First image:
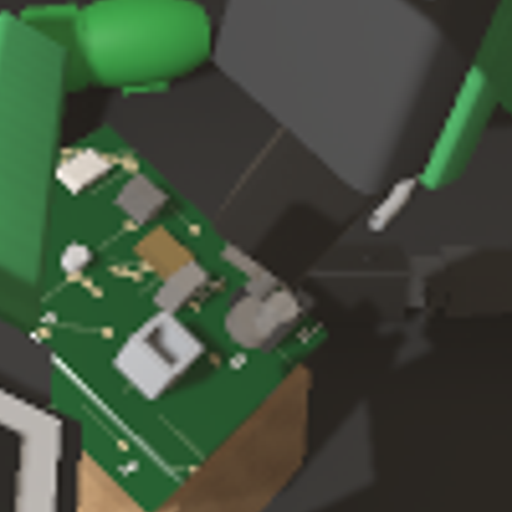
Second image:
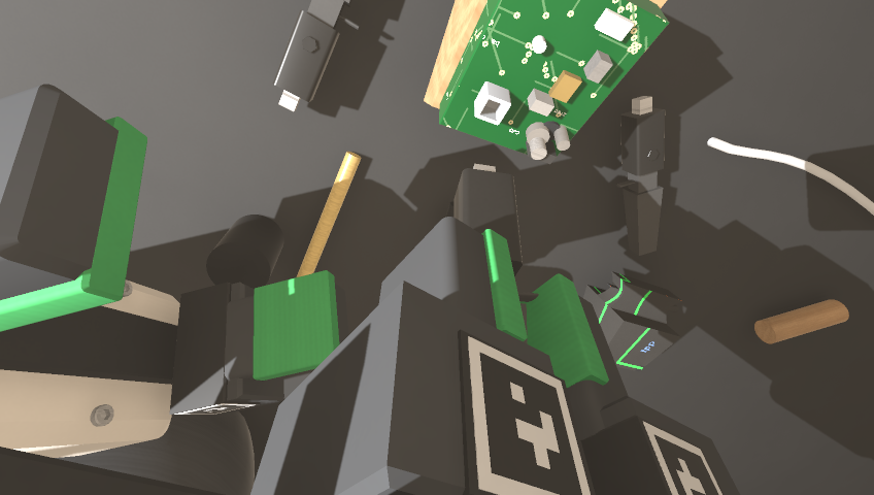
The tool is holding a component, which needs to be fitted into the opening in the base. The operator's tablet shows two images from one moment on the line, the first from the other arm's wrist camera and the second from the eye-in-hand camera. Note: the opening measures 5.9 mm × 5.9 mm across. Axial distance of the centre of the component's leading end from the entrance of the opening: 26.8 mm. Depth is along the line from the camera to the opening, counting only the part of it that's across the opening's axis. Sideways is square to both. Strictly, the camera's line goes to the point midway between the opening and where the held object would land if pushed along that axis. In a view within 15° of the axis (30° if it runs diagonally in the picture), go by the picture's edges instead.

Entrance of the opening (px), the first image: [167, 343]
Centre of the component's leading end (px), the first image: [246, 256]
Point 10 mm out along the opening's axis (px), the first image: [197, 305]
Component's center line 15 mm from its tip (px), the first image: [307, 185]
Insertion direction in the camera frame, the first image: [-0.40, 0.58, 0.71]
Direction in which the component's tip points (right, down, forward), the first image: [-0.43, 0.56, 0.71]
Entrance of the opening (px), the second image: [492, 110]
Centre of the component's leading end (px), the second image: [482, 172]
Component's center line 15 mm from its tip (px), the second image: [484, 216]
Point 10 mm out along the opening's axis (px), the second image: [494, 131]
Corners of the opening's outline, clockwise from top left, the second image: [488, 99], [506, 105], [496, 121], [479, 114]
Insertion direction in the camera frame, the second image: [0.02, -0.81, 0.59]
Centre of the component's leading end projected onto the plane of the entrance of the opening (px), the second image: [478, 110]
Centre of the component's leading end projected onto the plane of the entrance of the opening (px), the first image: [160, 364]
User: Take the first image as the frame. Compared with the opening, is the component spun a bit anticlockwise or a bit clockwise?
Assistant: anticlockwise
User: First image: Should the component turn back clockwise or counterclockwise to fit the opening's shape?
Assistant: clockwise
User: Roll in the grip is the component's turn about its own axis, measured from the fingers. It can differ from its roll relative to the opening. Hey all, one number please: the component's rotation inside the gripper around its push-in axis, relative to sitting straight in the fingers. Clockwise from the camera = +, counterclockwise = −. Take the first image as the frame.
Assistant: -27°
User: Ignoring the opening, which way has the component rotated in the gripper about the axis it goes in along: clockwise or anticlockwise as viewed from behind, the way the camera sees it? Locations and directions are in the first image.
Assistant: anticlockwise
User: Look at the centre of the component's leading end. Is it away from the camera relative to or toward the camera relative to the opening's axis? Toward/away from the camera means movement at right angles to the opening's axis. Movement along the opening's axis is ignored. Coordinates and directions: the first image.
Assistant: Toward
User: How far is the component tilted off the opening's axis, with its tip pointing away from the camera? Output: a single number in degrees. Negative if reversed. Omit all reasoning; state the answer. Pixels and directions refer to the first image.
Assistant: 0
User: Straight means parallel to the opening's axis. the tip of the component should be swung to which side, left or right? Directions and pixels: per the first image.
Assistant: right
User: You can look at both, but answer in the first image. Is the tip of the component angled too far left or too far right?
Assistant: Too far left
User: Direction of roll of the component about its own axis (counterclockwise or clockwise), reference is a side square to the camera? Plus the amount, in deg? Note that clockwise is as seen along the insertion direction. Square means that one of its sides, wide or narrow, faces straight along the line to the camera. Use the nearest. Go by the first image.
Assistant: Hard to tell from this view: probably between 31° clockwise and 12° counterclockwise. A closer look or another angle would help.
